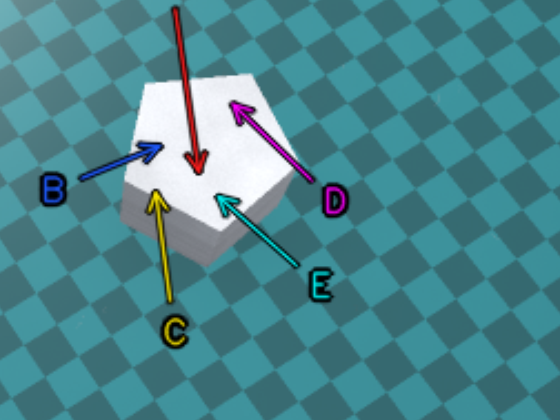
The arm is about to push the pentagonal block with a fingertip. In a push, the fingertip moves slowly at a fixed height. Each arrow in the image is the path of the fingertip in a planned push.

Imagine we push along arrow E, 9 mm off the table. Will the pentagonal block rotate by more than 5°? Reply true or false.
false
